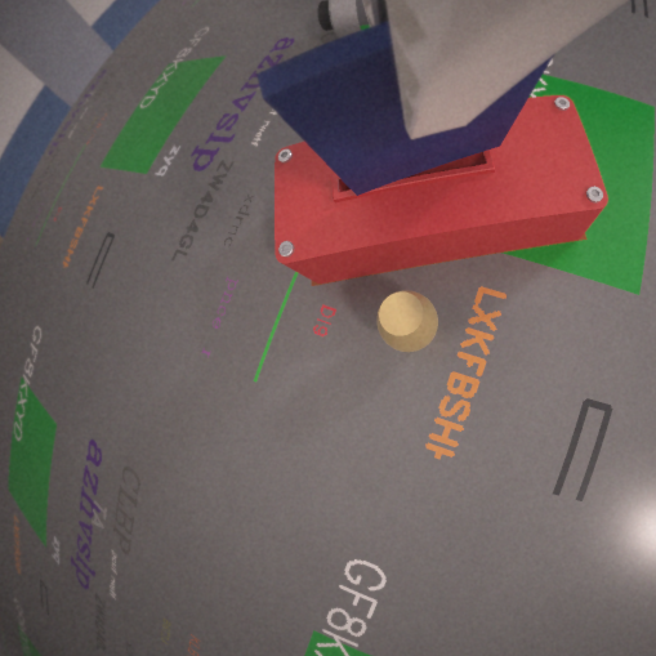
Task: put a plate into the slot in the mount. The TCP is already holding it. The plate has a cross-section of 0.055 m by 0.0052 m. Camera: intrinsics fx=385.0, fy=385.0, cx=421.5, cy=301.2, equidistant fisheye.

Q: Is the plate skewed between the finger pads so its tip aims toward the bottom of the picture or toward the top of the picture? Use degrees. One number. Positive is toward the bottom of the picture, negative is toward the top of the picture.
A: -15
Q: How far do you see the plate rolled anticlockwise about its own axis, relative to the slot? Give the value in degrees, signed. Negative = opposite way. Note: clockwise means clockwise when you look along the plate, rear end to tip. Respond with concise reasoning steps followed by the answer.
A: Across its tip, its midline runs from (354, 189) to (497, 140)
Matched to the slot, that would run from (351, 176) to (501, 153)
So it's rolled about 11° anticlockwise
So: +11
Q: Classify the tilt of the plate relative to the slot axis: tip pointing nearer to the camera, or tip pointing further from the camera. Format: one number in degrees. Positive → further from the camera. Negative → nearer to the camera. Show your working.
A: If it were straight, the plate would be seen about 31° from end-on
It's seen about 16° from end-on
Its rear end leans 31 - 16 = 15° nearer to the camera, so its tip points further from the camera
So: +15
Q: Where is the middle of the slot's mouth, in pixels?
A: (410, 169)
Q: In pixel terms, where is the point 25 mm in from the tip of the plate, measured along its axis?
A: (426, 140)
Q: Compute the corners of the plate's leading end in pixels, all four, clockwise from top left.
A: (352, 183), (494, 134), (499, 146), (357, 196)
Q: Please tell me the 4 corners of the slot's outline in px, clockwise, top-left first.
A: (338, 179), (482, 150), (486, 163), (339, 191)
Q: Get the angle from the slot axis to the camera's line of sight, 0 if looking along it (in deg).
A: 31°
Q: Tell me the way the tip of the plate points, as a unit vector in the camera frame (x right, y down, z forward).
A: [0.01, -0.08, 1.00]
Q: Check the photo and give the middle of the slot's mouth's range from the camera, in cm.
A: 14.4 cm
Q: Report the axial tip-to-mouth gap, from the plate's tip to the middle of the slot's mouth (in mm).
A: 3.3 mm
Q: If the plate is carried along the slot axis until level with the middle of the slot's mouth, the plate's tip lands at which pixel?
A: (427, 167)
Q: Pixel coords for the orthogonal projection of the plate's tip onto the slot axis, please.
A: (408, 165)
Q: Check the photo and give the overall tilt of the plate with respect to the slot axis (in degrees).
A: 16°
